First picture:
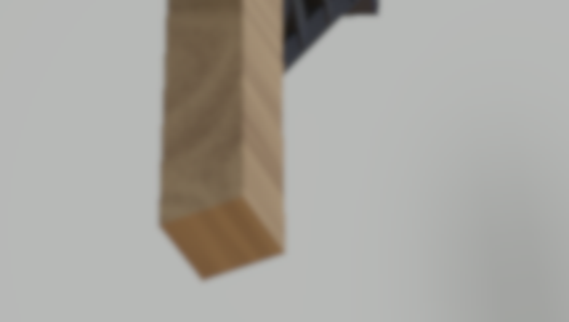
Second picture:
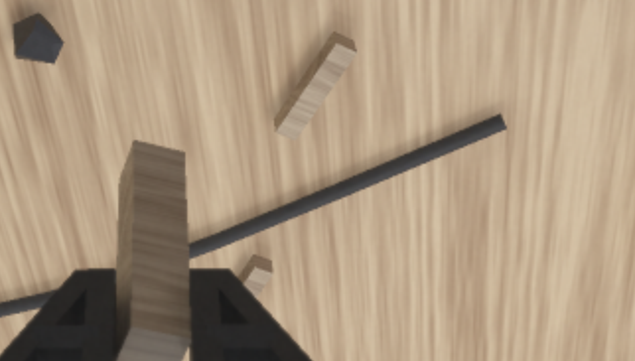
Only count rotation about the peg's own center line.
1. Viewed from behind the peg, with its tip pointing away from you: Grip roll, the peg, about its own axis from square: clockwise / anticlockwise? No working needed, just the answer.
clockwise
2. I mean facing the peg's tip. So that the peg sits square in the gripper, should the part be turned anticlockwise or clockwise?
clockwise
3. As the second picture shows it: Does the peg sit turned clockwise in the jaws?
yes
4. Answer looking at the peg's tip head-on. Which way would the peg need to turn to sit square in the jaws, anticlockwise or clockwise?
clockwise
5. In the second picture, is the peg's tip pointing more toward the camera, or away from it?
away
